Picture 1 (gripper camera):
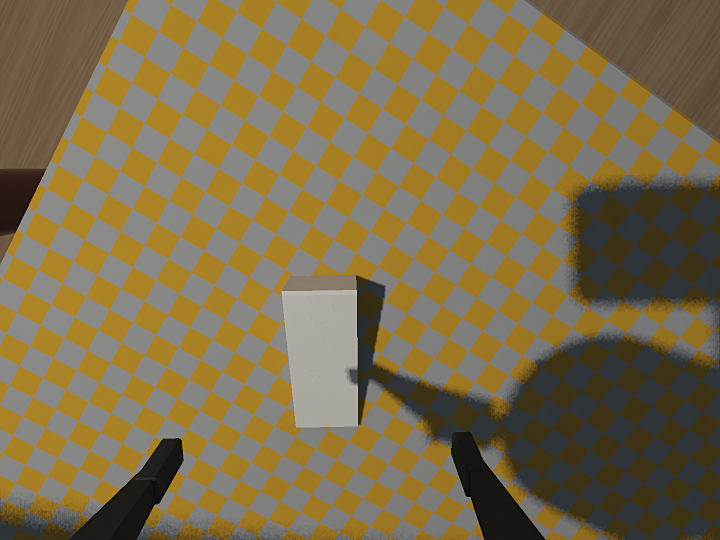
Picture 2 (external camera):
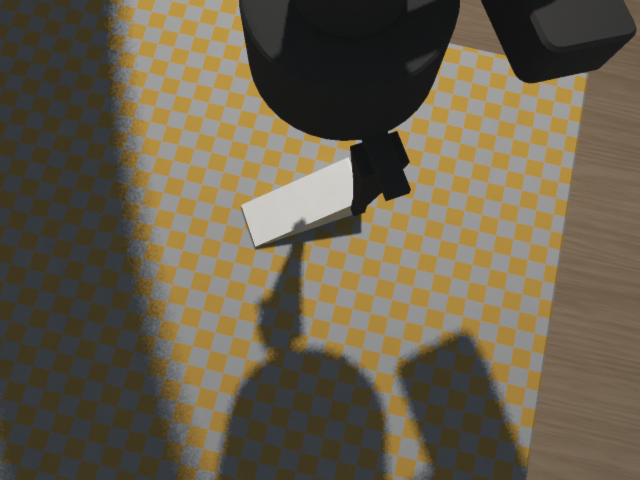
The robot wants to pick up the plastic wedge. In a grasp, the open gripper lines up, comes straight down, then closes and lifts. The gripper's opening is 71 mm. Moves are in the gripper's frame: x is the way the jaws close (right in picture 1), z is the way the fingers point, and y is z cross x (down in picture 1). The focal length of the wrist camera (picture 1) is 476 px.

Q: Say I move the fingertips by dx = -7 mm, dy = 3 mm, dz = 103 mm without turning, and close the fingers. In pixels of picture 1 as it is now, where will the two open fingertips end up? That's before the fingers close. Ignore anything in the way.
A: (243, 329) and (392, 326)

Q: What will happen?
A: It's held firmly, and lifts cleanly.
